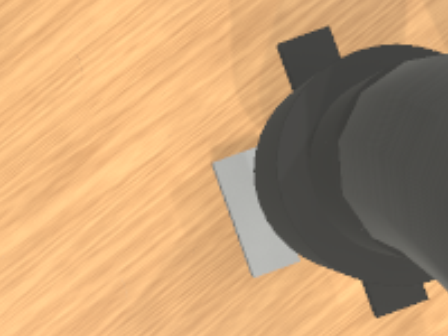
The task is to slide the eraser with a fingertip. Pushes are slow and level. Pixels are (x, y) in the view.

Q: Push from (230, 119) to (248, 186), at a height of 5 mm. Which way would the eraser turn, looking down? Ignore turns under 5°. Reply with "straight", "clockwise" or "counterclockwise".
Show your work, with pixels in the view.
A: In the view, it goes mostly down.
The center of mass is at (255, 211).
The push's line passes through the center of mass.
Pushing down, through the center of mass, slides it with almost no turn.
Answer: straight
